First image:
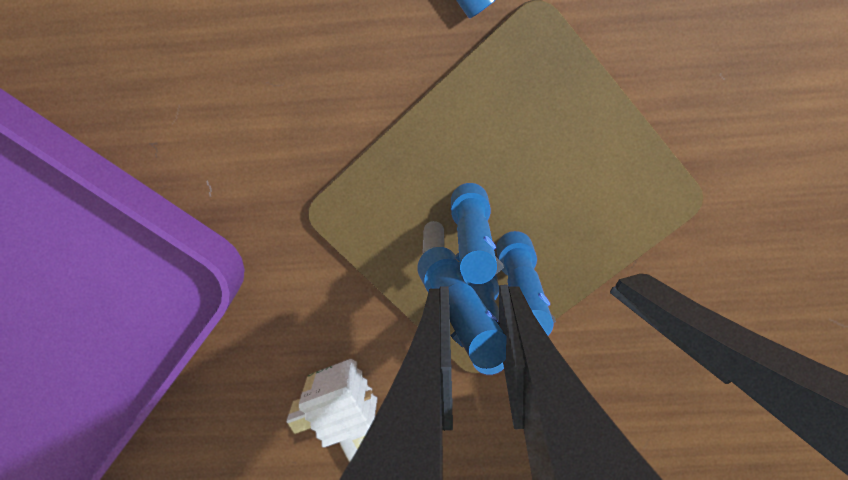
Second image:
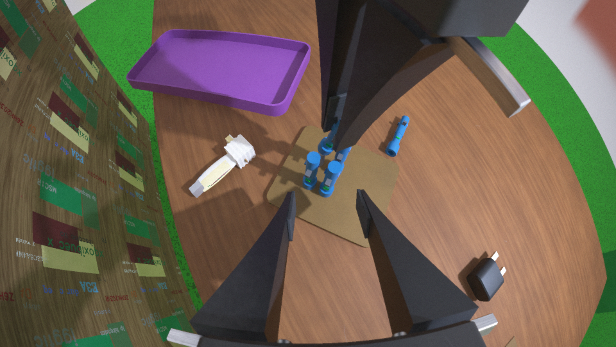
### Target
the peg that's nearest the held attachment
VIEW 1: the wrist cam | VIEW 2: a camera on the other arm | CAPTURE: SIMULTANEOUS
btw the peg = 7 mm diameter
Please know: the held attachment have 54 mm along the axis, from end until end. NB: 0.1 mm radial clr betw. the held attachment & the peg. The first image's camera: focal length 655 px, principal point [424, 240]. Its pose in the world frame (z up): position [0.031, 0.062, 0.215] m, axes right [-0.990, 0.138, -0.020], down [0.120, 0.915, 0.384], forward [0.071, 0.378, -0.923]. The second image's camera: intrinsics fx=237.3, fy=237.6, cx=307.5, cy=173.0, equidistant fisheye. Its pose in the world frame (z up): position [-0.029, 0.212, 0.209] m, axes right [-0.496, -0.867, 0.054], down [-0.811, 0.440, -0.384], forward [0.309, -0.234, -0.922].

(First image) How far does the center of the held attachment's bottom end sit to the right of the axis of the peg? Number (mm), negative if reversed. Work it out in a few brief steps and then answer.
Leading end at [437, 266], peg at [433, 256]
Gap along the axis ≈ 8.4 mm
Pushed straight on, it lands at [437, 254]
Its miss has a component of 4.3 px to the right
Scale that way ≈ 3.19 px/mm
Offset = 4.3 / 3.19 = 1.3 mm
=> 1.3
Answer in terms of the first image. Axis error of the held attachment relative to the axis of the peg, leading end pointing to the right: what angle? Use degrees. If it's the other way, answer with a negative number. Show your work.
Leading end at [437, 266]
50 mm back along its center line: [485, 342]
If it were straight, that would be at [437, 357]
The difference has a component of 47.2 px to the right
At about 4.33 px/mm, that's 47.2 / 4.33 = 10.9 mm
Its tail end leans asin(10.9 / 50) = 13° that way, so its leading end points to the left
=> -13
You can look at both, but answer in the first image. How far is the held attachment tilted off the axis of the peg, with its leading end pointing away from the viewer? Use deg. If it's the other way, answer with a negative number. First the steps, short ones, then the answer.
Leading end at [437, 266]
50 mm back along its center line: [485, 342]
If it were straight, that would be at [437, 357]
The difference has a component of 12.6 px toward the viewer
At about 3.72 px/mm, that's 12.6 / 3.72 = 3.4 mm
Its tail end leans asin(3.4 / 50) = 4° that way, so its leading end points away from the viewer
=> 4
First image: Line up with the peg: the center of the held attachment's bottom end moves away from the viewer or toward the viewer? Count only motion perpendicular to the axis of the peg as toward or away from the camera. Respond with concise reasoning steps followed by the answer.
The first image: leading end at [437, 266], peg at [433, 256]
The second image: leading end at [324, 148], peg at [322, 151]
Let g be the gap along the axis, d the offset away from the first image's camera, and s the offset to the right in the first image
s ≈ 1.3 mm
In the first image it looks 2.8 mm out along the axis: 0.41 g + 0.91 d - 0.01 s = 2.8
In the second image it looks 3.4 mm out along the axis: 0.48 g - 0.5 d - 0.72 s = 3.4
Solving: g = 8.3 mm, d = -0.7 mm
=> Away
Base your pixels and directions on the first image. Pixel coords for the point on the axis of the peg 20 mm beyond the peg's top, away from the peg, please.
[433, 285]
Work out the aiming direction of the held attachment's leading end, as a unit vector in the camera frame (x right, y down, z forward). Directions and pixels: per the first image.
[-0.20, -0.31, 0.93]
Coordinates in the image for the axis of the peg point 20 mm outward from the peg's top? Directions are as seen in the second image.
[324, 140]
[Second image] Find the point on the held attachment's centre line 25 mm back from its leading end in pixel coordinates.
[333, 138]
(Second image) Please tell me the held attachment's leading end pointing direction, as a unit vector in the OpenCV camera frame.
[-0.20, 0.21, 0.96]
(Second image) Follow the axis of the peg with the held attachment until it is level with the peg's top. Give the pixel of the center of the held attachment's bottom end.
[323, 153]
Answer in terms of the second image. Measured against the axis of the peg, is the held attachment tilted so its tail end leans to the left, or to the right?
Right
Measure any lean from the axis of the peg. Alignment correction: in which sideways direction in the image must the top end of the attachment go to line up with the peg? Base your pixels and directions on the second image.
Left
